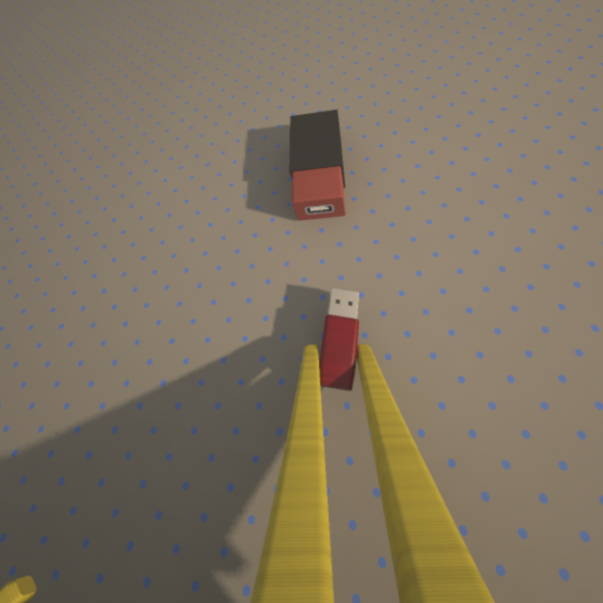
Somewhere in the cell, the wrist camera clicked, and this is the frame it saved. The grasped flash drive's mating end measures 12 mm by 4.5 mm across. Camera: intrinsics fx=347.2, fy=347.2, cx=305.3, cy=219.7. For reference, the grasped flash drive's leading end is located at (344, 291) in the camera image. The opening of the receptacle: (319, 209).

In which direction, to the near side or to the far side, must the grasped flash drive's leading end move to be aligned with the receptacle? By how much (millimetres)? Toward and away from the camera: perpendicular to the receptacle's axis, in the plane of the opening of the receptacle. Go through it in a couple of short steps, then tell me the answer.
Tip at (344, 291), receptacle at (319, 209)
Gap along the axis ≈ 44.6 mm
Pushed straight in, it lands at (338, 206)
Its miss has a component of 2.0 px to the near side
Scale that way ≈ 1.09 px/mm
Offset = 2.0 / 1.09 = 1.8 mm
Answer: 1.8 mm to the far side
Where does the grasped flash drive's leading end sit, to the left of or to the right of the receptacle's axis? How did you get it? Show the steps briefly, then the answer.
Tip at (344, 291), receptacle at (319, 209)
Gap along the axis ≈ 44.6 mm
Pushed straight in, it lands at (338, 206)
Its miss has a component of 19.1 px right
Scale that way ≈ 1.98 px/mm
Offset = 19.1 / 1.98 = 9.6 mm
Answer: right
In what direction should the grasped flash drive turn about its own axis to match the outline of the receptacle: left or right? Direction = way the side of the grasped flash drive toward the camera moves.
left
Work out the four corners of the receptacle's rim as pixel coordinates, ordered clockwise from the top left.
(306, 208), (331, 205), (332, 210), (308, 213)
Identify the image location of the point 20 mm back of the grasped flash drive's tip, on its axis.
(339, 338)
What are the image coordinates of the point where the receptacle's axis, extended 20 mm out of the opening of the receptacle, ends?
(320, 244)
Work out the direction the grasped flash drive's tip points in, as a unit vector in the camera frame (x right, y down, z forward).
[0.16, -0.86, 0.49]
